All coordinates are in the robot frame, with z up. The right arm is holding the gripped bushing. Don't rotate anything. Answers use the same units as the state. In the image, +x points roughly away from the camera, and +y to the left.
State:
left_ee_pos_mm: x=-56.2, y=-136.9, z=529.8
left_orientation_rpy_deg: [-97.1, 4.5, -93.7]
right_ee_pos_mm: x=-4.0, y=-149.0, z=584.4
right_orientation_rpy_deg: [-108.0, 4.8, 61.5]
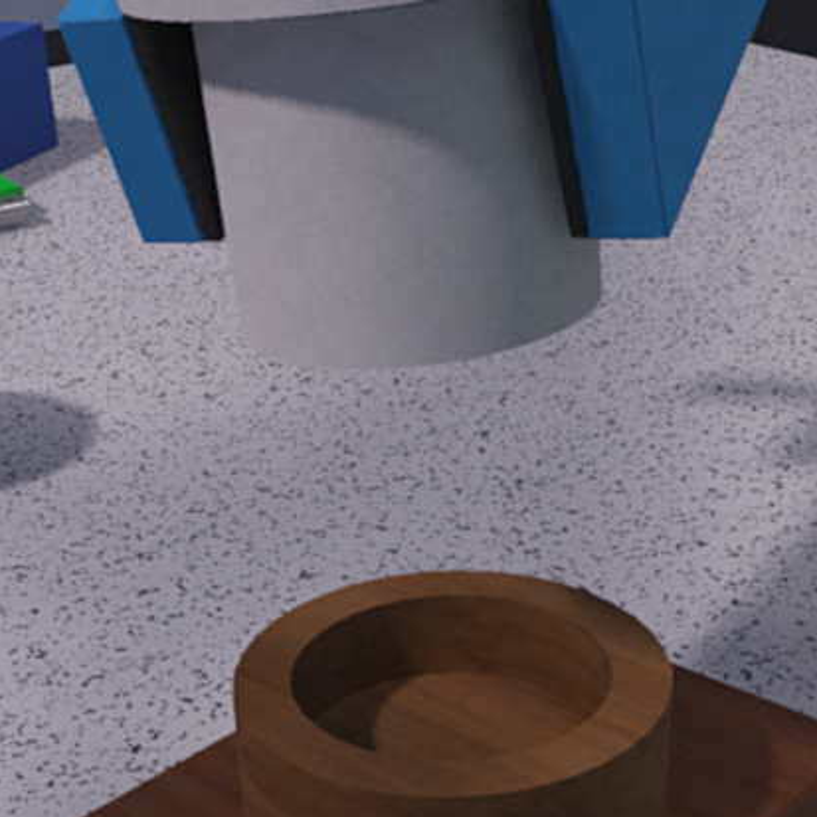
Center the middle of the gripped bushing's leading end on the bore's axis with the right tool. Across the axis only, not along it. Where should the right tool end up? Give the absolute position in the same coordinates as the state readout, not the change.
x=-3.2, y=-151.2, z=584.4
